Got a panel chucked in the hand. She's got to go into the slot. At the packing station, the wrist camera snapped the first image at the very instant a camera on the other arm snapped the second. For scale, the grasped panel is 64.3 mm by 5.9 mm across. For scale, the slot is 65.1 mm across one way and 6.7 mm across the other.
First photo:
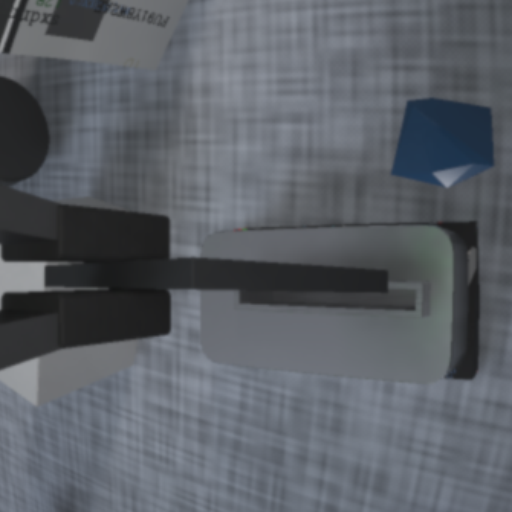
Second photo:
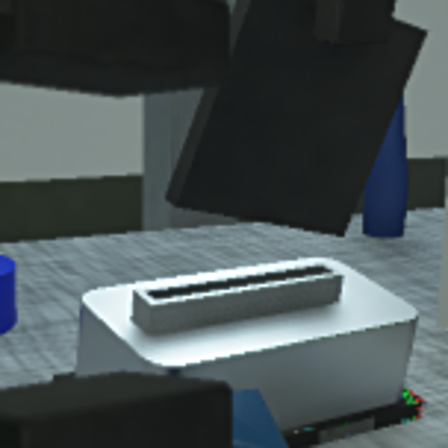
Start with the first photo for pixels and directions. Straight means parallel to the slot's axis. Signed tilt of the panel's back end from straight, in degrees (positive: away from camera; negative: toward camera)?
+15°
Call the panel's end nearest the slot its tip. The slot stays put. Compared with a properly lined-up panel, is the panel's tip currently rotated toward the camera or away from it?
The tip is rotated 15° toward the camera.
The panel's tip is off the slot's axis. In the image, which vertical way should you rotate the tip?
Up
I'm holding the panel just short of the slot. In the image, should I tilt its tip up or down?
Up
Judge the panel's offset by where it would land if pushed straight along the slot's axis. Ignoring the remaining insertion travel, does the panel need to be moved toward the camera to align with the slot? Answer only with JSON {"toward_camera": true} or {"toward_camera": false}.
{"toward_camera": false}
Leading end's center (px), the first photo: (297, 281)
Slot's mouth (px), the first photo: (321, 297)
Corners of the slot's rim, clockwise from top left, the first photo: (238, 285), (416, 289), (415, 310), (238, 303)
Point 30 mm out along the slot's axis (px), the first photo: (280, 300)
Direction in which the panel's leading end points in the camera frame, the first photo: [0.81, 0.02, 0.59]
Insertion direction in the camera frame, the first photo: [0.63, -0.02, 0.78]
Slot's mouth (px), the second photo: (243, 281)
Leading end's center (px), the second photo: (259, 219)
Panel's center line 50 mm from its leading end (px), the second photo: (322, 55)
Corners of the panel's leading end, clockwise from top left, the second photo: (164, 199), (331, 230), (343, 237), (175, 207)
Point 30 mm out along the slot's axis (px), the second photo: (256, 187)
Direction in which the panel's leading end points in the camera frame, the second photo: [-0.34, 0.91, 0.25]
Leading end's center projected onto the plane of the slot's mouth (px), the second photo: (249, 289)
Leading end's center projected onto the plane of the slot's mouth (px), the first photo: (326, 280)
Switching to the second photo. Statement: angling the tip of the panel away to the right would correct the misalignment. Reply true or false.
true
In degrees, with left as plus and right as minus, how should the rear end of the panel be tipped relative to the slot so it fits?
+13°
